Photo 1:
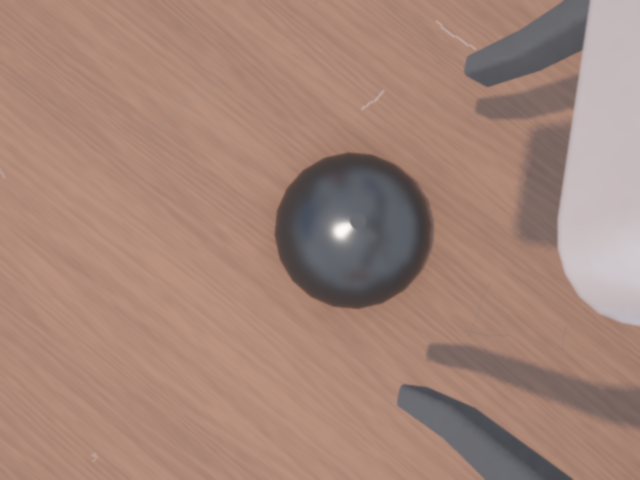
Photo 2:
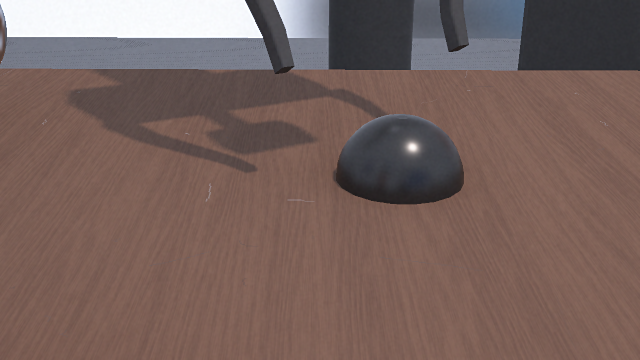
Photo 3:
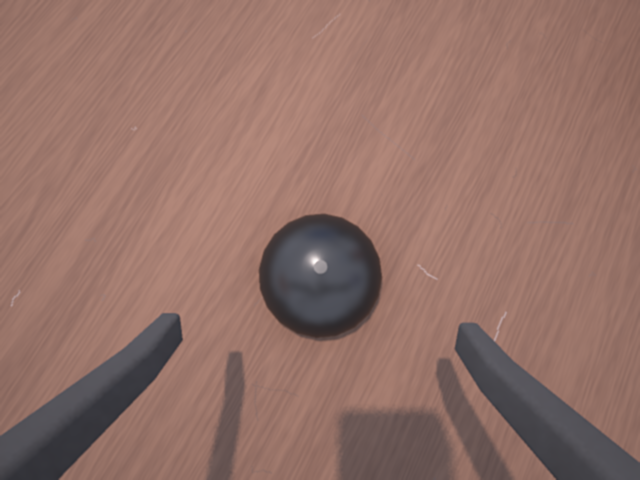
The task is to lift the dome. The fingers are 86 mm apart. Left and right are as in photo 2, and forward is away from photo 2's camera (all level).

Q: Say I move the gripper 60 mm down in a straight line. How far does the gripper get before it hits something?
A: About 48 mm
